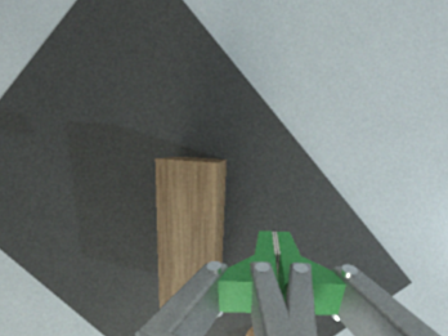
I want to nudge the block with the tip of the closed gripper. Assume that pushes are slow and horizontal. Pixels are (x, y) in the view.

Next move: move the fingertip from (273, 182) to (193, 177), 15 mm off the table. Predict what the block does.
It slides, and turns counterclockwise by about 45° (seen from above).

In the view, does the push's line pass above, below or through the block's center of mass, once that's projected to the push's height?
Above it

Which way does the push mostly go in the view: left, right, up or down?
left
